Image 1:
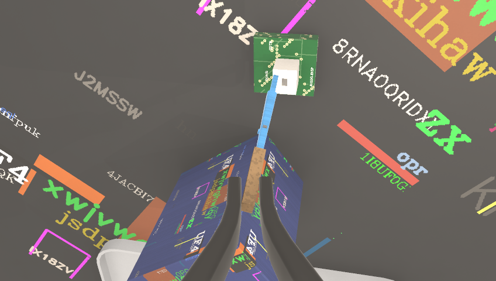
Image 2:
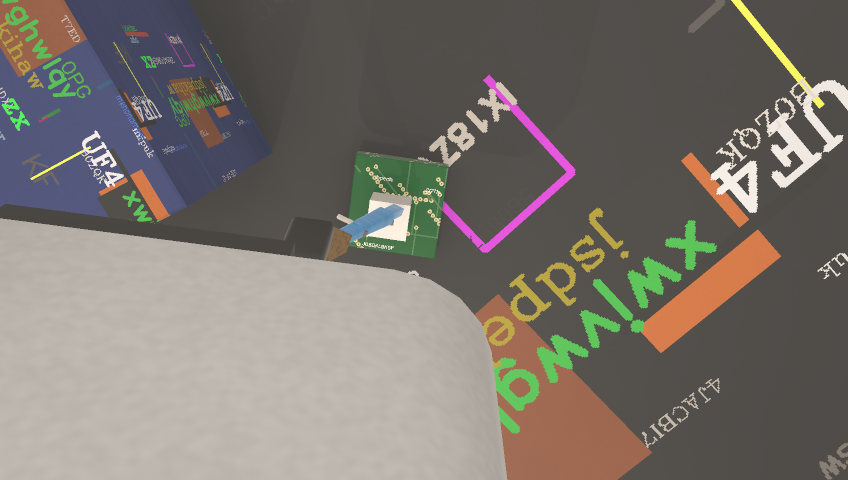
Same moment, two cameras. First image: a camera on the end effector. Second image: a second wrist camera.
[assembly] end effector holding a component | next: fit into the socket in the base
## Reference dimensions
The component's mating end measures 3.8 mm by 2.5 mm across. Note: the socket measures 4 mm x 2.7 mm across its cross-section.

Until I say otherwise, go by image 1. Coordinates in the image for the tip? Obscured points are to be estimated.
(275, 77)
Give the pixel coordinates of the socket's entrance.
(284, 82)
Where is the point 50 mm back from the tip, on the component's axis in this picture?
(258, 155)
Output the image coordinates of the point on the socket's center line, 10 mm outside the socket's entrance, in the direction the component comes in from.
(282, 91)
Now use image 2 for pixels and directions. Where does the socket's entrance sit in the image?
(387, 220)
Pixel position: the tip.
(397, 209)
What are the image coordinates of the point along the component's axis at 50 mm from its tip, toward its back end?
(335, 240)
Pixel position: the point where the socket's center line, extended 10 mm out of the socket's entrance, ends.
(385, 228)
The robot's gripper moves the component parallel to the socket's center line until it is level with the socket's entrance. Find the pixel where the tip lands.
(398, 208)
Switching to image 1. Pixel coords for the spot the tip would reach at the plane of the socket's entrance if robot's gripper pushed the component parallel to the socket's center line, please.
(275, 76)
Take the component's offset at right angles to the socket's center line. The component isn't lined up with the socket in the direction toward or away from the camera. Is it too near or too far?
Too near
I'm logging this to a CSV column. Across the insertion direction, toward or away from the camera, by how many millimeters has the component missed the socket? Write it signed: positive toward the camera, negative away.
1.7
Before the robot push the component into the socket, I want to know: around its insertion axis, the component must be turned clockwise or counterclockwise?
Counterclockwise
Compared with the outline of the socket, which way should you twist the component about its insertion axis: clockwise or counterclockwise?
Twist it counterclockwise.
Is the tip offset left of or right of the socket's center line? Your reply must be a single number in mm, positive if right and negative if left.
-5.0
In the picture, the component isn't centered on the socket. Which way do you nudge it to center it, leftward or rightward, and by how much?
Rightward, 5.0 mm
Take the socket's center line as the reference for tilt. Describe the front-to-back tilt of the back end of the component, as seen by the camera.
Leaning away from the camera
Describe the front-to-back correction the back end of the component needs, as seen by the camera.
Leaning toward the camera
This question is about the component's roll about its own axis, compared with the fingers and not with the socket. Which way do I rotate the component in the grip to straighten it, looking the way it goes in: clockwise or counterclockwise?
counterclockwise
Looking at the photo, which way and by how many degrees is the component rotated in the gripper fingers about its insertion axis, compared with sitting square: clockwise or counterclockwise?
clockwise, 10°
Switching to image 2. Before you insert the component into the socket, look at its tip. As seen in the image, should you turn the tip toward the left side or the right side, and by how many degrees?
The left side, 15 degrees
